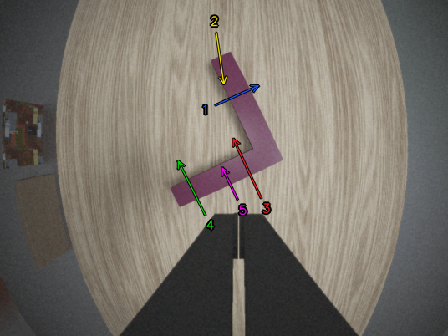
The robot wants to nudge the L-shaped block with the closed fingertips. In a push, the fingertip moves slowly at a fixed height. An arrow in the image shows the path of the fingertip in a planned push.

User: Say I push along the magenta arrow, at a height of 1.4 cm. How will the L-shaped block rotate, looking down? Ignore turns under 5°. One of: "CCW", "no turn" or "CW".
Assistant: CW
